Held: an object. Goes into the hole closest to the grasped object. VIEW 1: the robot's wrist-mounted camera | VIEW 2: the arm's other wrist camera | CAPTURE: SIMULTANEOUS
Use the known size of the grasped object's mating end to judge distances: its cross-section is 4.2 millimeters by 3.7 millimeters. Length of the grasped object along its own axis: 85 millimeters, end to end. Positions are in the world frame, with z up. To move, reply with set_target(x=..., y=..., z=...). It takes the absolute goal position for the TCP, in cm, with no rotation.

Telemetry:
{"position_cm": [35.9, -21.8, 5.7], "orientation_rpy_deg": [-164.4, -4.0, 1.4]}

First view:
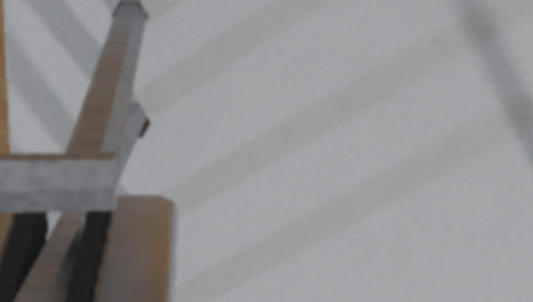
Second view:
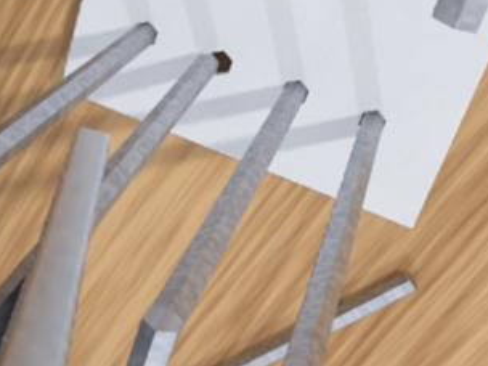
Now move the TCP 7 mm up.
set_target(x=35.9, y=-21.8, z=6.4)

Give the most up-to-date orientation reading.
[-164.4, -4.0, 1.4]
